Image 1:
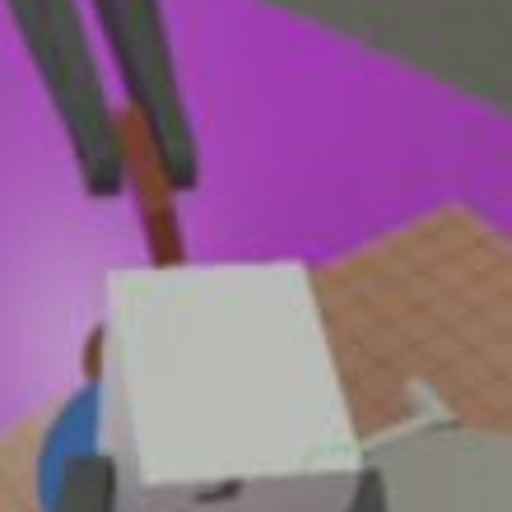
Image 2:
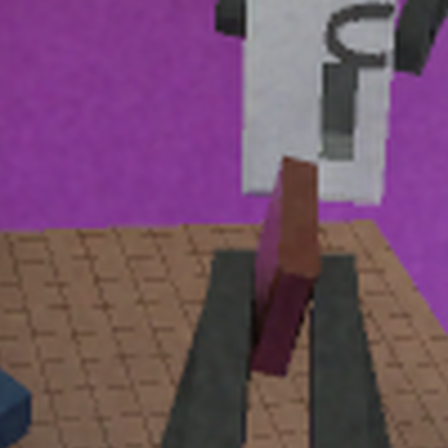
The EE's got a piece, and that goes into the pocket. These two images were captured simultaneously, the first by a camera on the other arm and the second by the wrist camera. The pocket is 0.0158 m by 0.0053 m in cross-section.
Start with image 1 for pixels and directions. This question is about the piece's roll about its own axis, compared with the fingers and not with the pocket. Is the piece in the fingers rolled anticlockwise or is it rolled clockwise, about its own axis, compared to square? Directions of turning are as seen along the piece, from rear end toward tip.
clockwise

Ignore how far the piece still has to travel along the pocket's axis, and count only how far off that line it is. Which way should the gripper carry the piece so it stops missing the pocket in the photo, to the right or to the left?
It should carry it to the left.

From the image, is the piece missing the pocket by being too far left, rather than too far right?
No

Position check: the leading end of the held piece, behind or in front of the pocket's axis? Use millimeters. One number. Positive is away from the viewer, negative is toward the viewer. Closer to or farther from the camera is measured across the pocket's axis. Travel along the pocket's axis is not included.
+4.0

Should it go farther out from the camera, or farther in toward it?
Farther in toward the camera, 4.0 mm.

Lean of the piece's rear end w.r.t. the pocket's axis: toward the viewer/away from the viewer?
away

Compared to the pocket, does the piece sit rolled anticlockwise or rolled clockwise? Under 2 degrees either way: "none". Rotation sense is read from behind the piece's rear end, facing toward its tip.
clockwise

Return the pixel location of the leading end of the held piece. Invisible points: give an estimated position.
[167, 247]

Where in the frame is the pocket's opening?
[158, 389]

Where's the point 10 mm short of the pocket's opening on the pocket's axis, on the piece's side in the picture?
[147, 332]

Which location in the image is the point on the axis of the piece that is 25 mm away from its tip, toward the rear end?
[134, 149]

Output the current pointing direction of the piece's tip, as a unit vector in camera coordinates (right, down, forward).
[0.21, 0.80, -0.56]

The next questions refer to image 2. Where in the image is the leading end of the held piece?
[286, 207]

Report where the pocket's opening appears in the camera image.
[338, 112]

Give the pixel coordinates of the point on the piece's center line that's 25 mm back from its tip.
[281, 315]

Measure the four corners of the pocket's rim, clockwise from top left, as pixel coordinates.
[323, 62], [359, 64], [352, 161], [318, 159]

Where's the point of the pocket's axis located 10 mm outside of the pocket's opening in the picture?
[335, 137]

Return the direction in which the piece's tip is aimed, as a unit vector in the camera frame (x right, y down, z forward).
[0.04, -0.58, 0.81]

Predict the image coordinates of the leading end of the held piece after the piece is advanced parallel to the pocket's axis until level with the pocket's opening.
[299, 127]

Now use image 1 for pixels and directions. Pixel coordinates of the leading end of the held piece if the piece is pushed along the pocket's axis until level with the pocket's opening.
[200, 401]

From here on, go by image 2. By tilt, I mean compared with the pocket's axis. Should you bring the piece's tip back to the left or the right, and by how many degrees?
The right, 3.5°

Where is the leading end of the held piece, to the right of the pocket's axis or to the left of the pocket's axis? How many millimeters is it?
left, 5.5 mm

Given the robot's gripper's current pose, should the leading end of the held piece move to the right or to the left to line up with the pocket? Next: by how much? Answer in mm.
right, 5.5 mm
